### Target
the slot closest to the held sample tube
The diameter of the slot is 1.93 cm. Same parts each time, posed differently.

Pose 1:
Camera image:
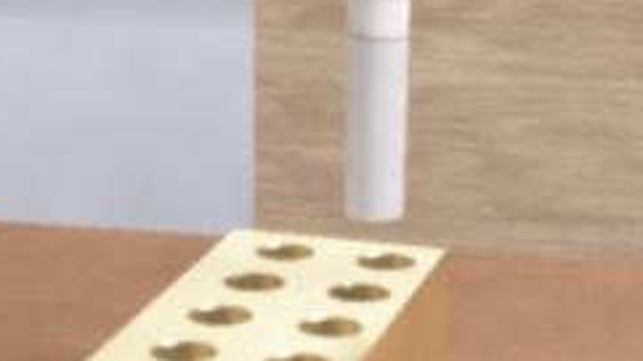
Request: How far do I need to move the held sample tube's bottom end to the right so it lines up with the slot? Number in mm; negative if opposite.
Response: -4
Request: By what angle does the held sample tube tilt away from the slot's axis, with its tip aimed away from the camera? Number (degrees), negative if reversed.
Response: 0
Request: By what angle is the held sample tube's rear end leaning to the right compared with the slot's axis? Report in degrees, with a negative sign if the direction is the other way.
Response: 0
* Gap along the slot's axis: 23 mm

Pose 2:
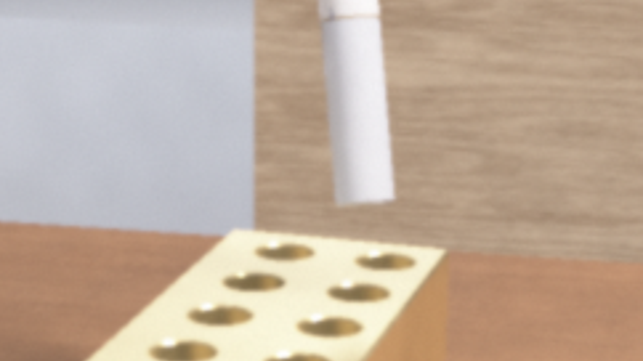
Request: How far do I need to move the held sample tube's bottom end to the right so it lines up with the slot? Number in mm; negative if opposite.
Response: -1
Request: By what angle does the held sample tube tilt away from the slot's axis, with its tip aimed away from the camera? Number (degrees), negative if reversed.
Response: -17
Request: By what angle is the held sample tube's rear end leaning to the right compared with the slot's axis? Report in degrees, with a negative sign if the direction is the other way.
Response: -6
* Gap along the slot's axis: 27 mm
